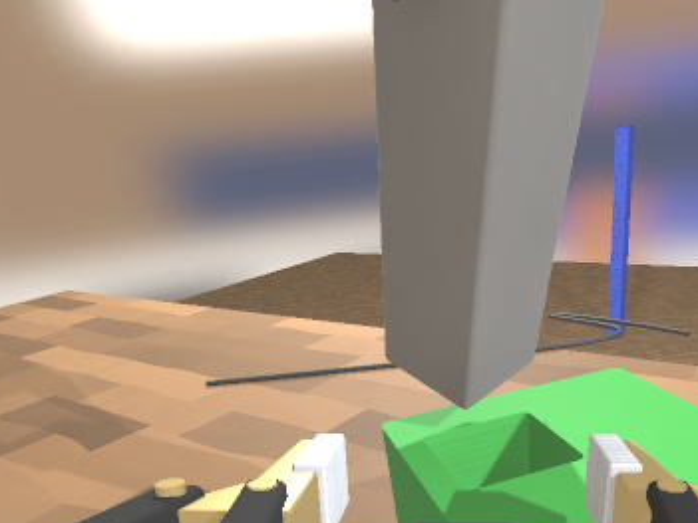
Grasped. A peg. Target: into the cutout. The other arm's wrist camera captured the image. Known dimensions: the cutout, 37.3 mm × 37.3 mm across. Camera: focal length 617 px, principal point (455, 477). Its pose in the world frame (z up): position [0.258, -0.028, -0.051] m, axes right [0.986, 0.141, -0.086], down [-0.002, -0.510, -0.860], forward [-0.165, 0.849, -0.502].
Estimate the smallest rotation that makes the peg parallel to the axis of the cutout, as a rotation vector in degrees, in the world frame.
[-18, -11, 0]
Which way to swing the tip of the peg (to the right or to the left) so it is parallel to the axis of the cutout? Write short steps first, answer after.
Tip at (460, 359)
50 mm back along its center line: (471, 214)
If it were straight, that would be at (446, 196)
The difference has a component of 24.7 px to the right
At about 3.56 px/mm, that's 24.7 / 3.56 = 6.9 mm
Its tail end leans asin(6.9 / 50) = 8° that way, so its tip points to the left
Answer: right
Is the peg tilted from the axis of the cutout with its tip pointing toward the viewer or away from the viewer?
away
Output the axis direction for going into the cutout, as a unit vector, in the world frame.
[0.00, 0.00, -1.00]
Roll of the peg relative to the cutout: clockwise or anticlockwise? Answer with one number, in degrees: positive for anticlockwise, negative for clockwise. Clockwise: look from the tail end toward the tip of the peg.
27
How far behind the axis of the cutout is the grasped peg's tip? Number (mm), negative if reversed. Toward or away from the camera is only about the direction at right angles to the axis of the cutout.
32.9
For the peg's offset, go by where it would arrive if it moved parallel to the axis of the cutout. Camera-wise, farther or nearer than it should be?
Farther
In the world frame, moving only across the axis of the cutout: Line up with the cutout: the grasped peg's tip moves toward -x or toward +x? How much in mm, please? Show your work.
Move to the right ≈ 10.4 mm, along [0.99, 0.14, 0.00]
Move away from the viewer ≈ -32.9 mm, along [-0.14, 0.99, 0.00]
x: 10.4 × 0.99 + -32.9 × -0.14 = 14.9 mm
Answer: +x, 14.9 mm
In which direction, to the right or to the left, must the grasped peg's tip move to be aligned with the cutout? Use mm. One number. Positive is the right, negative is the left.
10.4
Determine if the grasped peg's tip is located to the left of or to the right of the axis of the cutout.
left
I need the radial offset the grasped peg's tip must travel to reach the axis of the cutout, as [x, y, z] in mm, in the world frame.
[14.8, -31.2, 0.0]
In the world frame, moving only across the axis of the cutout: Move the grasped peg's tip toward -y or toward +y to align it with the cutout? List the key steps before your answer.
Move to the right ≈ 10.4 mm, along [0.99, 0.14, 0.00]
Move away from the viewer ≈ -32.9 mm, along [-0.14, 0.99, 0.00]
y: 10.4 × 0.14 + -32.9 × 0.99 = -31.1 mm
Answer: -y
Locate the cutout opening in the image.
(499, 446)
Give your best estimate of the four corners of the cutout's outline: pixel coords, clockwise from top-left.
(420, 437), (526, 410), (587, 457), (465, 491)
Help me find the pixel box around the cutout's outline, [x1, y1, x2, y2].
[420, 410, 587, 491]
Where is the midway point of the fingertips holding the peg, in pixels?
(477, 1)
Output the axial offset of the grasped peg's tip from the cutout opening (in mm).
16.4 mm
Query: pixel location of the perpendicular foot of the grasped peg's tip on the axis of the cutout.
(496, 396)
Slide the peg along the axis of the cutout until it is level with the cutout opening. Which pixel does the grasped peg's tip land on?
(463, 405)
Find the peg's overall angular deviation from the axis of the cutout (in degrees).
21°
